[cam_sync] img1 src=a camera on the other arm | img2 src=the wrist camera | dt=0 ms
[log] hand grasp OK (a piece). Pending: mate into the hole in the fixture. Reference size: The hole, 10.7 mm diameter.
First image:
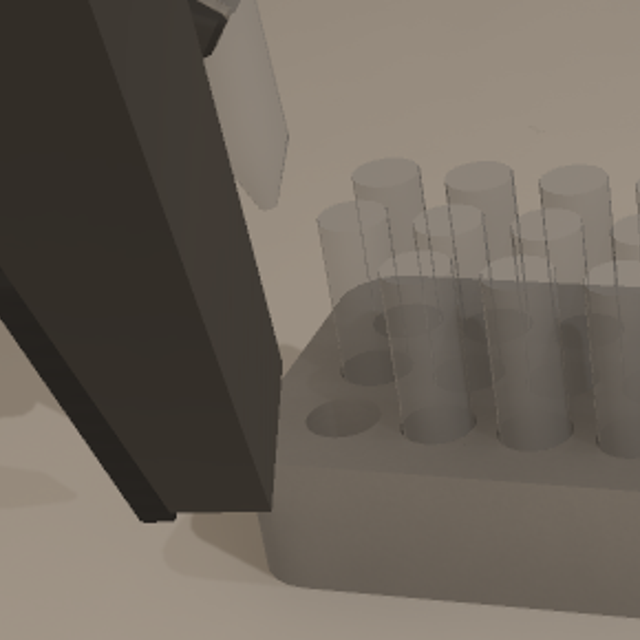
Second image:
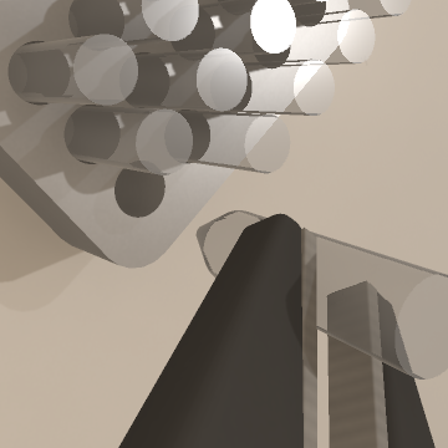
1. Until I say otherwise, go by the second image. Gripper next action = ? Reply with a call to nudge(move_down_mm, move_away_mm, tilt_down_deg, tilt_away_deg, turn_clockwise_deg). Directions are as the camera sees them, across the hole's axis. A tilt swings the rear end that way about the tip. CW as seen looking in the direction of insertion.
nudge(-4.5, 5.9, -3, 5, 0)
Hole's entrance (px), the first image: (343, 417)
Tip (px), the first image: (268, 206)
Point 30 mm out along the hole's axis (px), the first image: (309, 223)
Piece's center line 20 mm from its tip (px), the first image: (231, 62)
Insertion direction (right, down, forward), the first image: [0.08, 0.81, 0.58]
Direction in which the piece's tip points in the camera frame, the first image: [0.15, 0.84, 0.52]
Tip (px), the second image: (203, 233)
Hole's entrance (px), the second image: (140, 188)
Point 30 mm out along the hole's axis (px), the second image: (238, 210)
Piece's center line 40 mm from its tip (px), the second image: (402, 314)
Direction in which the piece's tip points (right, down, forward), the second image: [-0.54, -0.09, 0.84]
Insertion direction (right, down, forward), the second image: [-0.62, -0.06, 0.78]
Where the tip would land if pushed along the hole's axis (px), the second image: (106, 205)
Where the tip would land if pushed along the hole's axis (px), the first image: (305, 404)
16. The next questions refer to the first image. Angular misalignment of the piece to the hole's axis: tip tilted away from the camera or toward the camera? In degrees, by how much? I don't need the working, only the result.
Toward, 4.7 degrees
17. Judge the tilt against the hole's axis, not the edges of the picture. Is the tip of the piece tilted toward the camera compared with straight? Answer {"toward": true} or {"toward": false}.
{"toward": true}
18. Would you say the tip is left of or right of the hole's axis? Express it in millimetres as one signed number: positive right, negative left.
-5
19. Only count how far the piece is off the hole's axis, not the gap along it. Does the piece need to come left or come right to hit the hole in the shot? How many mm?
Right, 5 mm
